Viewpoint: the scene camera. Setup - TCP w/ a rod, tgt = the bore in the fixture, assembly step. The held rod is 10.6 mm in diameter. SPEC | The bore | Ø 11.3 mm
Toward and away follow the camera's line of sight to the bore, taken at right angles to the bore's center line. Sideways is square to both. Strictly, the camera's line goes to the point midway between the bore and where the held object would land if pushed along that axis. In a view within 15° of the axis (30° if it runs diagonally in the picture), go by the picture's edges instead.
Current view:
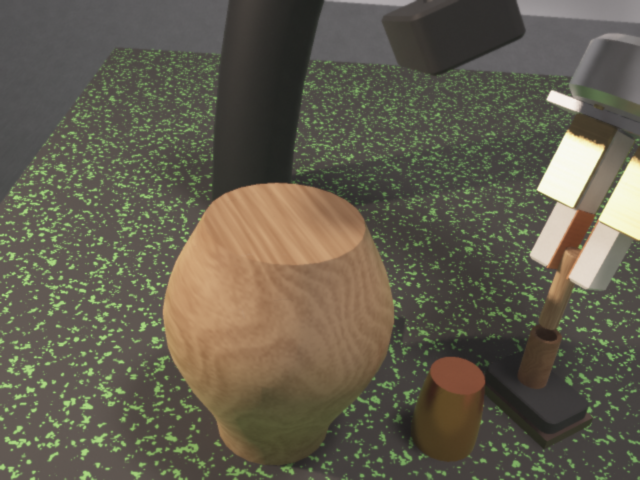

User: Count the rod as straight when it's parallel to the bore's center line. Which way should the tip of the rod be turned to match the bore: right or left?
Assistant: Right
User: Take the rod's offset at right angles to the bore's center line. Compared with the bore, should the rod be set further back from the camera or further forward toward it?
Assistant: Further forward
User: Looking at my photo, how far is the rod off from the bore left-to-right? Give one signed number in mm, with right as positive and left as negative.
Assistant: -0.9 mm
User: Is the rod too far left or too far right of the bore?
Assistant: left
